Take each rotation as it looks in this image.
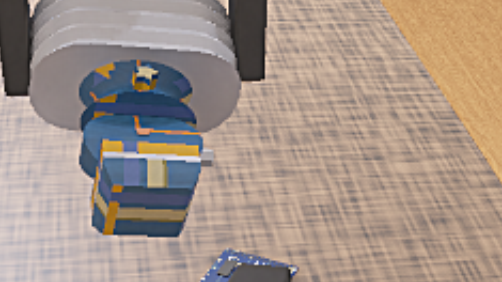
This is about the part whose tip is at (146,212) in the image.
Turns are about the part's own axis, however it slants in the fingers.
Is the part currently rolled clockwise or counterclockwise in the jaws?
clockwise
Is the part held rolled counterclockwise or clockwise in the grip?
clockwise
